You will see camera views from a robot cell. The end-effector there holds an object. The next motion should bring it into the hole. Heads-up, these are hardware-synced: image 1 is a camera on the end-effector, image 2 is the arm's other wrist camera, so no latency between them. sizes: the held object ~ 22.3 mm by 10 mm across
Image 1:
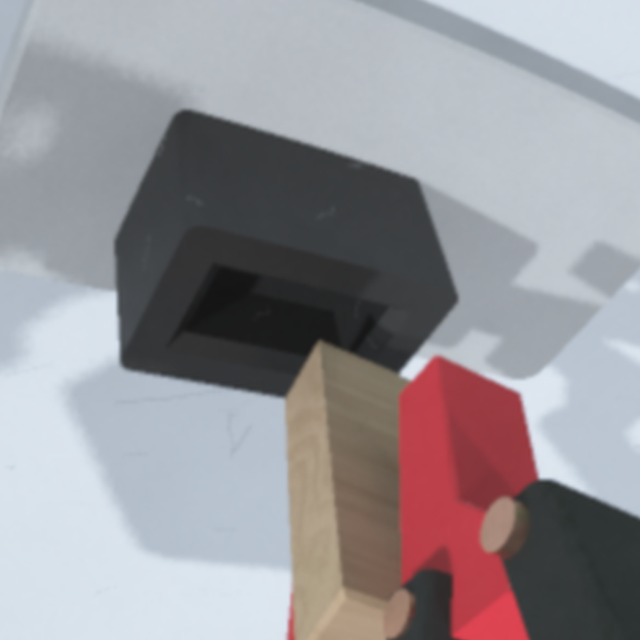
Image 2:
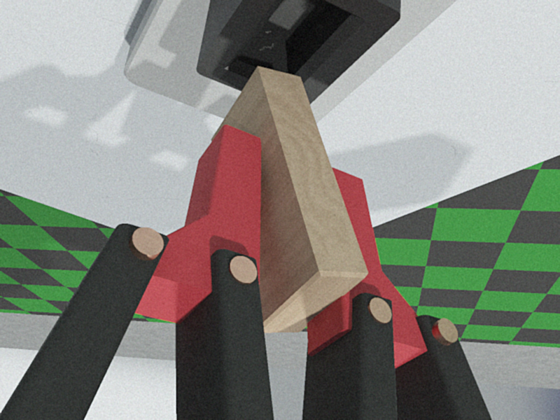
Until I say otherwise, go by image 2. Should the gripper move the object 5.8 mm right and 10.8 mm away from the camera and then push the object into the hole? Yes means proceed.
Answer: No. That move goes the wrong way. Tilt the object's back end 18° left and 8° away from the camera, pivoting on its tip. Move the object 5.8 mm right and 10.8 mm toward the camera. Then slide it straight in.
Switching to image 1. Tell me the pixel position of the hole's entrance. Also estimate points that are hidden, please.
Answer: (289, 329)
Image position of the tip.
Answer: (376, 399)
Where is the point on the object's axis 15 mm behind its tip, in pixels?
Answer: (387, 467)
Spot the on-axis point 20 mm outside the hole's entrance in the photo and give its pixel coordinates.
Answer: (313, 452)
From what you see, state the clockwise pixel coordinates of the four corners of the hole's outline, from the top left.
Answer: (221, 277), (392, 317), (348, 375), (184, 343)
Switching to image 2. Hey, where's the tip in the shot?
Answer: (253, 107)
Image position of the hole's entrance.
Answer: (290, 46)
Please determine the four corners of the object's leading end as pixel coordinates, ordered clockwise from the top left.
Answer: (258, 66), (295, 76), (249, 141), (214, 135)
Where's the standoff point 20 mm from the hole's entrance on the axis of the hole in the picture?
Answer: (280, 129)
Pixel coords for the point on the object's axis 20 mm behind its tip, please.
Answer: (274, 183)
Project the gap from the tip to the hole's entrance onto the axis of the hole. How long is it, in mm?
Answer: 8.3 mm
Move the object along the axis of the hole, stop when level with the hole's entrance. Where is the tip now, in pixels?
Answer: (257, 75)
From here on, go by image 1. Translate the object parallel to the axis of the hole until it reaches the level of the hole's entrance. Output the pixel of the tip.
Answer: (364, 352)
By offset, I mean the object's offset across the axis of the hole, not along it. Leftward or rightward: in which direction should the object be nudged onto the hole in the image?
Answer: Leftward
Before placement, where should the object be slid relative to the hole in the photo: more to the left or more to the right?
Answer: It should be slid more to the left.
